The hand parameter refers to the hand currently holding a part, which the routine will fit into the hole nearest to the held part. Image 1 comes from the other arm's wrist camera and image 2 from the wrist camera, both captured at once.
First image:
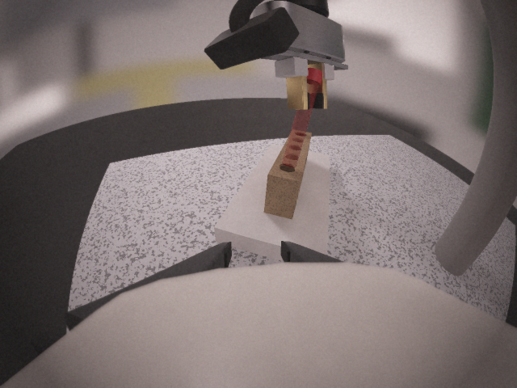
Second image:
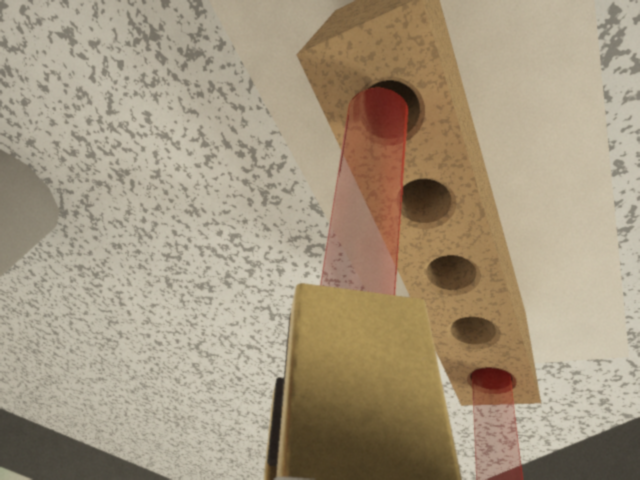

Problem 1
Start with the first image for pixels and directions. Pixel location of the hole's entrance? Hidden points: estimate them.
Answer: (287, 167)
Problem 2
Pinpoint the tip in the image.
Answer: (288, 165)
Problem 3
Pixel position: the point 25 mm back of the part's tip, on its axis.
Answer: (295, 142)
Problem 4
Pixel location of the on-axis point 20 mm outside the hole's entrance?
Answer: (290, 150)
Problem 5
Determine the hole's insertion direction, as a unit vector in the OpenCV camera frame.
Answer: [-0.06, 0.82, 0.57]
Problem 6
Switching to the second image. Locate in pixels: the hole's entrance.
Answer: (388, 112)
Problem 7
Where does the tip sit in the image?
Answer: (377, 108)
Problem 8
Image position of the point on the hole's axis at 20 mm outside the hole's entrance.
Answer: (378, 148)
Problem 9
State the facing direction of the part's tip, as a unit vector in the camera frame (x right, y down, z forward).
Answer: [0.15, -0.87, 0.47]
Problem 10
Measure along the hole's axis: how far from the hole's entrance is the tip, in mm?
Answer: 4.2 mm
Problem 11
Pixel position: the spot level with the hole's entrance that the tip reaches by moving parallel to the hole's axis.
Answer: (380, 102)
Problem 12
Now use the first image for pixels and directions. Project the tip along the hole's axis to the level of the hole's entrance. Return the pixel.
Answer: (288, 169)
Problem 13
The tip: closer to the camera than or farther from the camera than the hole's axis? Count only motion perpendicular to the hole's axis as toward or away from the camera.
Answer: Closer
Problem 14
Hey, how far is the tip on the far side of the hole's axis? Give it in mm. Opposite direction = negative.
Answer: -3.5
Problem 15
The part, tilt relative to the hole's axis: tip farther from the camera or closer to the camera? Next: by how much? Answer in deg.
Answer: 20° closer
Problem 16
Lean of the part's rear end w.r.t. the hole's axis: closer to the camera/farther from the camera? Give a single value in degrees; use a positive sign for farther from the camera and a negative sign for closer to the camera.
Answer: +20
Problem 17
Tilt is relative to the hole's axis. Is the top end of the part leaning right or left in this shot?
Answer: Right.
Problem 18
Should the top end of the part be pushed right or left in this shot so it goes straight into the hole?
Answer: Left.
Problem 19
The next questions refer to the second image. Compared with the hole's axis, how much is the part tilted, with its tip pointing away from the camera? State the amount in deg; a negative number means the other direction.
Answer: -20
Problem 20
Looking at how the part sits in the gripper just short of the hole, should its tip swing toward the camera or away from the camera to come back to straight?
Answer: Its tip should swing 20° away from the camera.
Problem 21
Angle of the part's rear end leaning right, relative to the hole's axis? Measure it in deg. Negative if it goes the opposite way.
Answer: +7
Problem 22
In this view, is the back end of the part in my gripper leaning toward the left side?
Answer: No
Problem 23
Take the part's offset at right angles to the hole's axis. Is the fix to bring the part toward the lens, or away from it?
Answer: Away from the lens, 2.2 mm.
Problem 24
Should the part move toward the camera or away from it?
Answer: away
